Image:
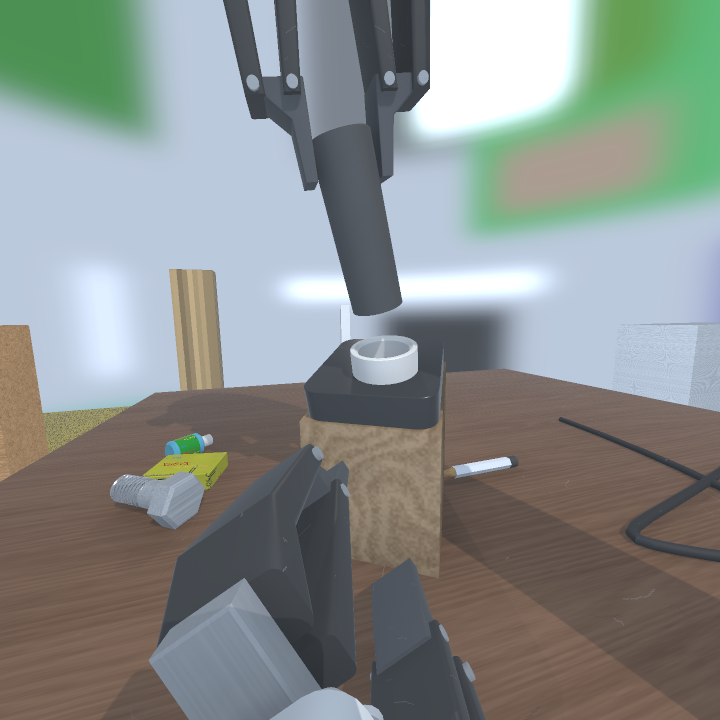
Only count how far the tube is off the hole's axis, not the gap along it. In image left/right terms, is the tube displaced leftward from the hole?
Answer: Yes
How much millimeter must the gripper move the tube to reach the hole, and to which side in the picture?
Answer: 1.6 mm to the right
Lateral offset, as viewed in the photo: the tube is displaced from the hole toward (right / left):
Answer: Left
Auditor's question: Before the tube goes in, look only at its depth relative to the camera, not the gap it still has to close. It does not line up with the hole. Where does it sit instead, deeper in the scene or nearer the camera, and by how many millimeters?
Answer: Deeper in the scene, 4.5 mm
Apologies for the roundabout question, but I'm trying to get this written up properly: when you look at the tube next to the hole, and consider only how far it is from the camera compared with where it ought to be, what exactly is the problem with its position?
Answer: It's too far from the camera
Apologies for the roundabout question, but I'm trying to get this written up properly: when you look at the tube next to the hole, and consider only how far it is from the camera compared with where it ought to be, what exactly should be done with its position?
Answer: Move it closer to the camera
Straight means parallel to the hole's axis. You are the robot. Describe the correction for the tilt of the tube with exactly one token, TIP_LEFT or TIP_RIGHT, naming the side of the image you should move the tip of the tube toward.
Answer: TIP_LEFT
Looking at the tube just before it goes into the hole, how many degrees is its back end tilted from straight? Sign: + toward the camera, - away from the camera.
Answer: +3.1°
